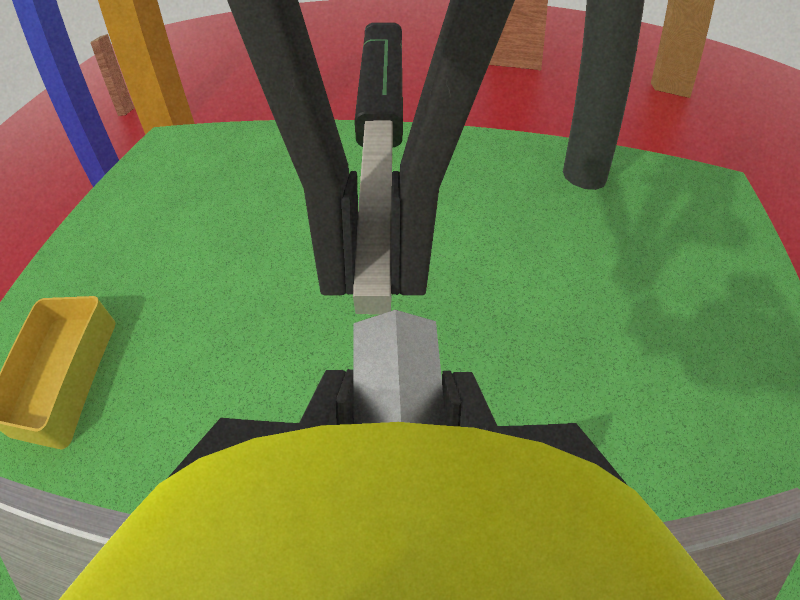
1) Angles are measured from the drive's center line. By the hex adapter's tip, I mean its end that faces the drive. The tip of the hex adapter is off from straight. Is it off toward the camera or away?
away
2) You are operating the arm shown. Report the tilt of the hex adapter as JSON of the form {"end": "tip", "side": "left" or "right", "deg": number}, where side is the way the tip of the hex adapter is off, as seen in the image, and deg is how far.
{"end": "tip", "side": "left", "deg": 2.3}
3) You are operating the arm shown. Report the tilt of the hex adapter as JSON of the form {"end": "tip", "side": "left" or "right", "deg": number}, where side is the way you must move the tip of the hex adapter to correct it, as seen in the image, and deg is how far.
{"end": "tip", "side": "right", "deg": 2.3}
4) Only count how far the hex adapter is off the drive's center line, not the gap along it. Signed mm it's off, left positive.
-5.6 mm
